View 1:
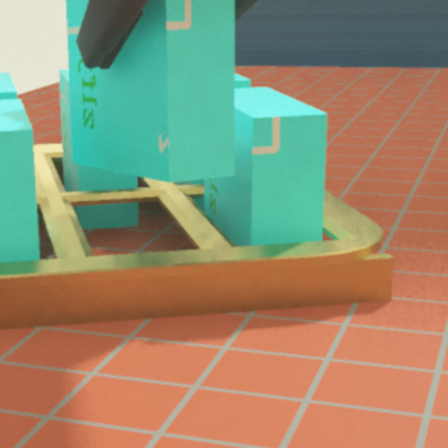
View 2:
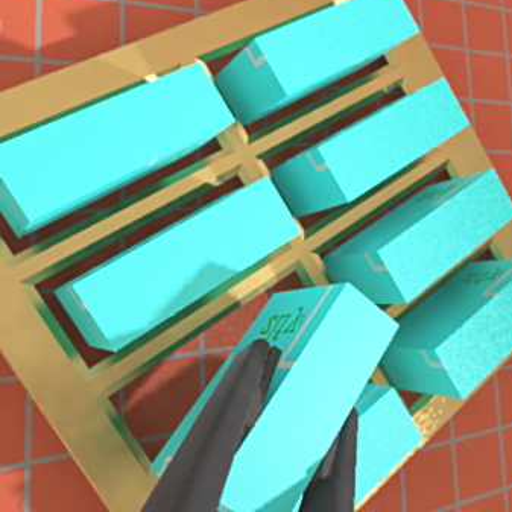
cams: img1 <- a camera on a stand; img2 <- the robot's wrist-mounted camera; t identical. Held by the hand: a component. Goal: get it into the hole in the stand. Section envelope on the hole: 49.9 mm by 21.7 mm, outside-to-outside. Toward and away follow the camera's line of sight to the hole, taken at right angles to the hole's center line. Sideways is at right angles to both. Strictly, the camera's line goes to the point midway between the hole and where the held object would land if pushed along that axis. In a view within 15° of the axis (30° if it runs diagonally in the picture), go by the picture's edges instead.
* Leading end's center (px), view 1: (147, 169)
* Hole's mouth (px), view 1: (129, 219)
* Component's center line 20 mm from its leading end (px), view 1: (145, 72)
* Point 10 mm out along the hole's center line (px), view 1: (128, 174)
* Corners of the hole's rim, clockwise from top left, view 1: (69, 197), (158, 191), (203, 246), (94, 253)
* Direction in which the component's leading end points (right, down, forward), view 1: [0.03, 0.96, 0.26]
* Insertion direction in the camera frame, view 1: [0.03, 0.94, 0.34]
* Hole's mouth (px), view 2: (234, 365)
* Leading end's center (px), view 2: (242, 392)
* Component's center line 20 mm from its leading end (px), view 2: (280, 396)
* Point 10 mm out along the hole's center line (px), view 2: (248, 367)
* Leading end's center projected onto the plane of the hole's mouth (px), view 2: (226, 388)
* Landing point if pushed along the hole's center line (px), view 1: (148, 222)

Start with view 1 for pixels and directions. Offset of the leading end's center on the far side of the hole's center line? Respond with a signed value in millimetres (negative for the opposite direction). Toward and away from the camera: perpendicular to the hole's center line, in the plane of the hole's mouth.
-4

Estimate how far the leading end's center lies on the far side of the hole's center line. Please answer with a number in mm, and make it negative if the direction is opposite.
-4

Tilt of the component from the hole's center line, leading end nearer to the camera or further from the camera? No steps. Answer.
Nearer

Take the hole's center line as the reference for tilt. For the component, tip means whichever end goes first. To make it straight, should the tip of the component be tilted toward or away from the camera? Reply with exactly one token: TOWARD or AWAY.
AWAY

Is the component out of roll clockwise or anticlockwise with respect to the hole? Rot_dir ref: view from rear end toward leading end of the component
Anticlockwise

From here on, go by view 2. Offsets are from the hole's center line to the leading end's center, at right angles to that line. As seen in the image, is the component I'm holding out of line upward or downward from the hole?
downward

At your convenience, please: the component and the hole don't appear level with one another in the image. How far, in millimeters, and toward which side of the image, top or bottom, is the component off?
Toward the bottom, 5 mm

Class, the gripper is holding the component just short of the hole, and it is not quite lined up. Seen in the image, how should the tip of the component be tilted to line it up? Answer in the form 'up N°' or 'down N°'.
up 3.2°
